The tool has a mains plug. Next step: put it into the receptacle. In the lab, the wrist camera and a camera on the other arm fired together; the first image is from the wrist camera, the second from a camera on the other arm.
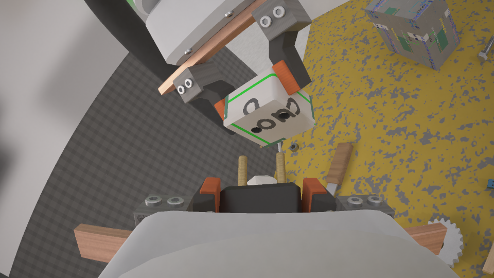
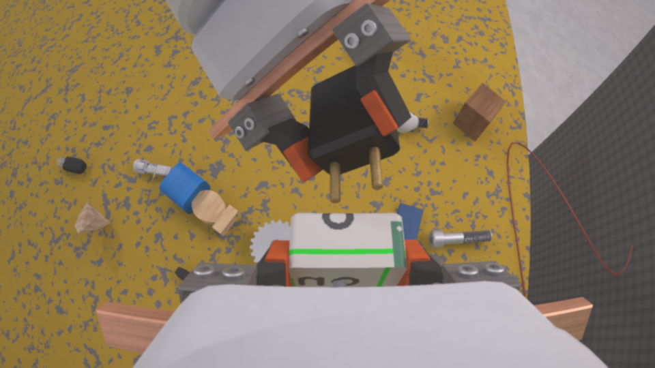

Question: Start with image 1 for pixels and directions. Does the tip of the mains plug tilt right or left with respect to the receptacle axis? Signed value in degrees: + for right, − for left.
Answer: 0
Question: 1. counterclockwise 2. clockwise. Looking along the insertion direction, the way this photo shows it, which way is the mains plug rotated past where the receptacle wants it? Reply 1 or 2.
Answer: 2
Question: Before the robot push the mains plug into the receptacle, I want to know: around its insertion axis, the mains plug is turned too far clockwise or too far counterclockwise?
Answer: Too far clockwise
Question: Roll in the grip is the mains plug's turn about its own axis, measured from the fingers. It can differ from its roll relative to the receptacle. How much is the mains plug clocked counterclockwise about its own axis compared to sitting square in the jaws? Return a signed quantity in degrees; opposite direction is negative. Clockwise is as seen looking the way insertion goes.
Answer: 12
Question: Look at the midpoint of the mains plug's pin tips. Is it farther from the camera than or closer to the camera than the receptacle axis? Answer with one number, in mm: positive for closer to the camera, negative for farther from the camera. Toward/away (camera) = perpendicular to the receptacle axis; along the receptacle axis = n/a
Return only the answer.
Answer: -4.9
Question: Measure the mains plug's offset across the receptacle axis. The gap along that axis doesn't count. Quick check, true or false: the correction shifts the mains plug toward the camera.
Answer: True
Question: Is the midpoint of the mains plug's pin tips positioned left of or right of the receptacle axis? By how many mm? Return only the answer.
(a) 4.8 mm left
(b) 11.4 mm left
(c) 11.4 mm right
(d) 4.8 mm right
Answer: a
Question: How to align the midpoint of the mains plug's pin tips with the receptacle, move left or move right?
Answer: right
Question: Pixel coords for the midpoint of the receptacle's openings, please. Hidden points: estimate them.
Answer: (269, 123)
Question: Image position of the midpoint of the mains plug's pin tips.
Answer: (261, 155)
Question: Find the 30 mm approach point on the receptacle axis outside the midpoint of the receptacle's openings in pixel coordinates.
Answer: (271, 177)
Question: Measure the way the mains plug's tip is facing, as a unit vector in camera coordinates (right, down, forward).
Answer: [0.01, -0.87, 0.50]
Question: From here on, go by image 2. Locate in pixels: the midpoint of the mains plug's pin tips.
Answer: (355, 194)
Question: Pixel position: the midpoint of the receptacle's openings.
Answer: (339, 230)
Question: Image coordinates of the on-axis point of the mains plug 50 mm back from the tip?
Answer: (351, 104)
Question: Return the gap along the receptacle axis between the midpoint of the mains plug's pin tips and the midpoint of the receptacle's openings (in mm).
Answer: 15.8 mm
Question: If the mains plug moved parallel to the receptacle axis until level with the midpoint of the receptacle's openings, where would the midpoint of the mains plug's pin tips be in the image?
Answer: (357, 231)
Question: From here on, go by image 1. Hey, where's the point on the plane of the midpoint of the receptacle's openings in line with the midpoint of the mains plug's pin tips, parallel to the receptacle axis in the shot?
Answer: (260, 128)
